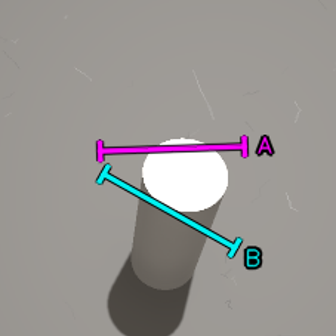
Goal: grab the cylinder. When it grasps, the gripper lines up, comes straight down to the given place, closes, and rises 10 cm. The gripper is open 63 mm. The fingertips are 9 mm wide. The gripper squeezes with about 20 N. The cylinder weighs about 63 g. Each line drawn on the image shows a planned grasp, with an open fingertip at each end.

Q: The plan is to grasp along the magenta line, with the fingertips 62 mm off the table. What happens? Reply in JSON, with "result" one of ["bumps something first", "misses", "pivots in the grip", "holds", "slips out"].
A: {"result": "misses"}
